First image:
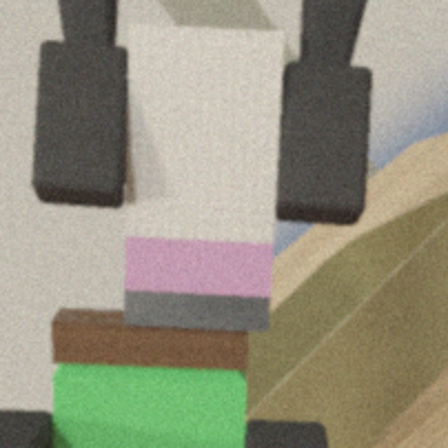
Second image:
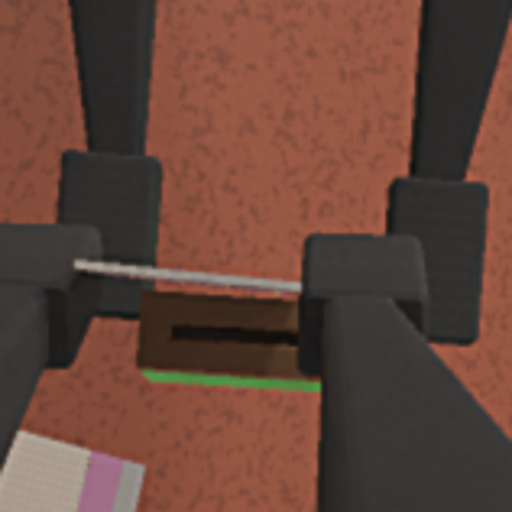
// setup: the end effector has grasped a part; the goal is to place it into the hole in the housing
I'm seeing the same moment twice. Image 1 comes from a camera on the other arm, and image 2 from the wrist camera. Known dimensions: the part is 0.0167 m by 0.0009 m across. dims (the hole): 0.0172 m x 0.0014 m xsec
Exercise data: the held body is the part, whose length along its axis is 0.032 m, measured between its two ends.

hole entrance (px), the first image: (152, 318)
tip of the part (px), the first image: (196, 327)
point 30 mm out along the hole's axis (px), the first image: (154, 48)
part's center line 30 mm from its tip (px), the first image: (205, 50)
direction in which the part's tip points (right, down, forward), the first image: [-0.05, 0.95, 0.30]
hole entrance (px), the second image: (263, 336)
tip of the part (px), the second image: (207, 280)
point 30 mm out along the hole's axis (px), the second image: (263, 303)
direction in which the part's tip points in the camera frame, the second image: [-0.02, -0.06, 1.00]
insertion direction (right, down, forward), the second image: [-0.03, 0.05, 1.00]
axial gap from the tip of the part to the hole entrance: 0.2 mm
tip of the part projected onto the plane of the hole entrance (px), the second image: (207, 281)
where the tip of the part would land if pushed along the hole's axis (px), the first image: (196, 329)

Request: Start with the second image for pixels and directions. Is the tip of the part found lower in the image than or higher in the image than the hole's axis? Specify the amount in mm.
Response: higher, 5.1 mm

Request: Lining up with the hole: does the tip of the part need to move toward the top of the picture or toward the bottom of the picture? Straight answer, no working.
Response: down

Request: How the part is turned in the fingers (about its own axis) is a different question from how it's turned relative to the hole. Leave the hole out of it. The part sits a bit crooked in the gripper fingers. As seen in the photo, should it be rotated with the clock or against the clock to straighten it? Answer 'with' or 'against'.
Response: against

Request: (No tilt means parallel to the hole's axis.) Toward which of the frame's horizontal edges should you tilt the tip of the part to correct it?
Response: Toward the bottom edge

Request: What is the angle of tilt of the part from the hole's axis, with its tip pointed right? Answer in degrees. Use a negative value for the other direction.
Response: +1

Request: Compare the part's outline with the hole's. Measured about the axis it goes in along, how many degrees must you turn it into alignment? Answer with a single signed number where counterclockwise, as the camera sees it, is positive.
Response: +2 degrees

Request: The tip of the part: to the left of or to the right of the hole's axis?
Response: left

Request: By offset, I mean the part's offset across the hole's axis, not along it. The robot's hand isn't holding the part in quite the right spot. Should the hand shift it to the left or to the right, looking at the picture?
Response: It should shift it to the right.
